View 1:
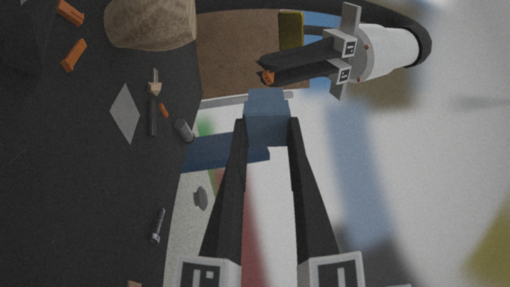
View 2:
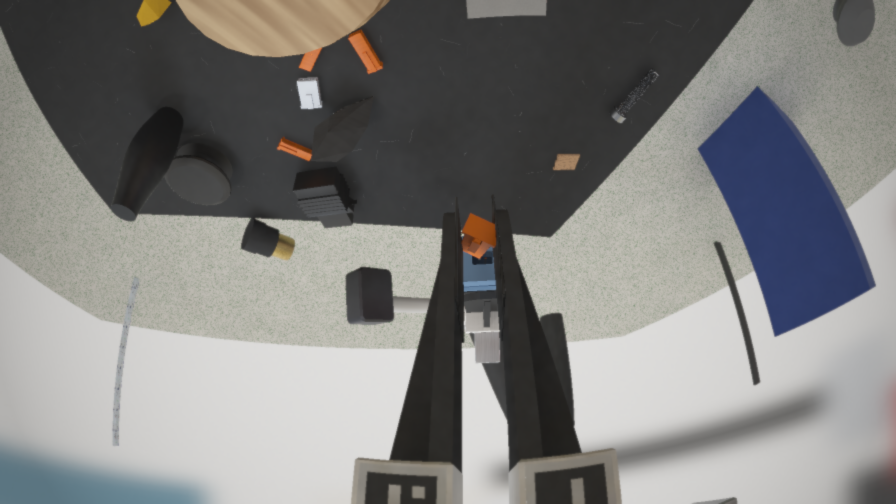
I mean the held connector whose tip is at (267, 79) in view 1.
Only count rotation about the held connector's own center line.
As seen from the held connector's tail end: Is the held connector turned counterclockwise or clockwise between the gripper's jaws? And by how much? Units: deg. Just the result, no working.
27 degrees clockwise
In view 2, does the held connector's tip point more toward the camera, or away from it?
Away
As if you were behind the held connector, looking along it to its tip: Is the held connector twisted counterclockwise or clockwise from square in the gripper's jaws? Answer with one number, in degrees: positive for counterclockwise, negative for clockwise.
-27
